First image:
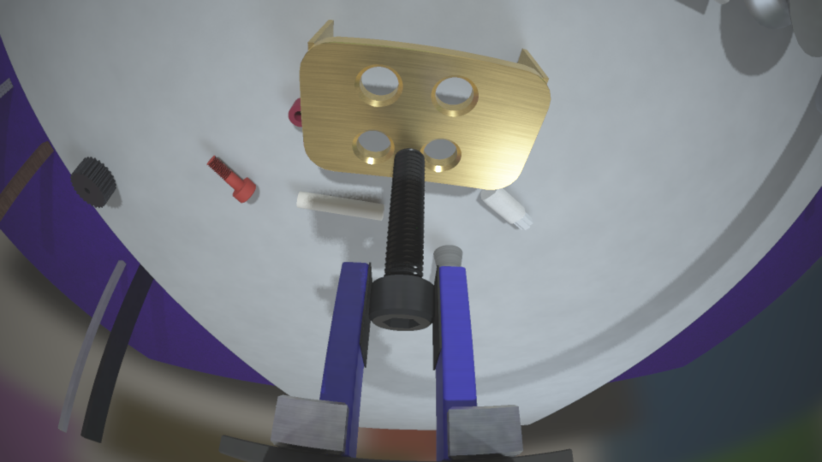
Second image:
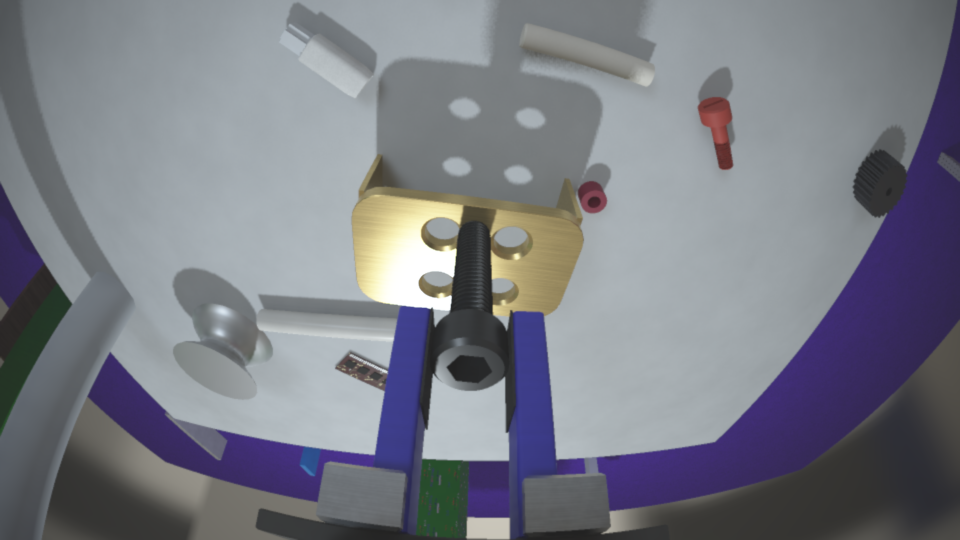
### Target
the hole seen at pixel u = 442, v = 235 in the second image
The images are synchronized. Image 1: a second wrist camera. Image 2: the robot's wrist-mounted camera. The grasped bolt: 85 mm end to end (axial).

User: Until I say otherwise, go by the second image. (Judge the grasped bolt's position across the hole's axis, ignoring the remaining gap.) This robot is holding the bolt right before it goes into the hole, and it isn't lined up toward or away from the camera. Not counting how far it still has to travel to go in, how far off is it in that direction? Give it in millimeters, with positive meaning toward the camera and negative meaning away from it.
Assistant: +3 mm
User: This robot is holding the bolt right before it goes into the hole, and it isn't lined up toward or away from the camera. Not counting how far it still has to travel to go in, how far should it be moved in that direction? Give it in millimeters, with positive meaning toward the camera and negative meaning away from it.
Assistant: -3 mm
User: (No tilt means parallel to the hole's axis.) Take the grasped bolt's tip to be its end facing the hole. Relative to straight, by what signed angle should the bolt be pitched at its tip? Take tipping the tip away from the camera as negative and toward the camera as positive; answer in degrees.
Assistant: +8°
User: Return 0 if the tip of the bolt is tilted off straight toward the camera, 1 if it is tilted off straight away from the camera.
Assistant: 1
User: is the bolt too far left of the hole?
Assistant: no
